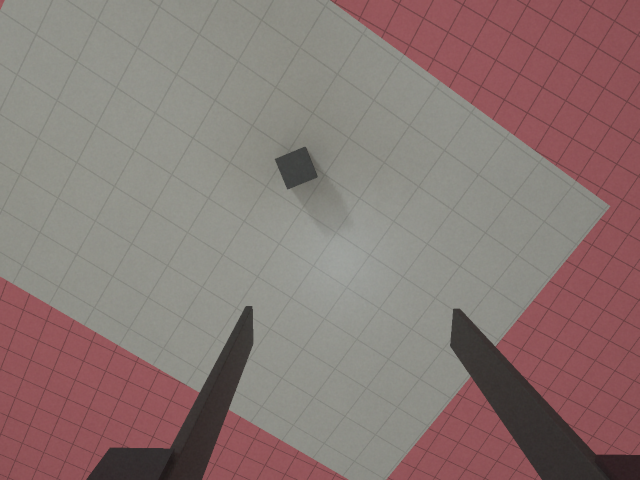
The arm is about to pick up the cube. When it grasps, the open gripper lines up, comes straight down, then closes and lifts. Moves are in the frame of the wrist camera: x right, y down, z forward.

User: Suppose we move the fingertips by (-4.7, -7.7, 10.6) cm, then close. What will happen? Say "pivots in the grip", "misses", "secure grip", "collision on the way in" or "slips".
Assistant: secure grip

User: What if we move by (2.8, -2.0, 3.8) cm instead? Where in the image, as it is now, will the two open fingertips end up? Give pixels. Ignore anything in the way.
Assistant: (319, 270) and (479, 272)

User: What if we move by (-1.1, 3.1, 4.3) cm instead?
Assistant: (245, 364) and (402, 366)

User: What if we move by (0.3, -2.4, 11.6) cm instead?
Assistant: (285, 256) and (401, 257)

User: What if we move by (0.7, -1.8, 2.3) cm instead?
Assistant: (276, 275) and (449, 277)

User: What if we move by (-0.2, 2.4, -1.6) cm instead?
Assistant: (241, 397) and (460, 400)

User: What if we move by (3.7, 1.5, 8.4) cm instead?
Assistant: (333, 319) and (464, 320)

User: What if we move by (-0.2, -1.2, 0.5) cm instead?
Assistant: (250, 294) and (442, 296)

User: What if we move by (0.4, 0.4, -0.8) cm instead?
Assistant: (260, 339) and (467, 342)
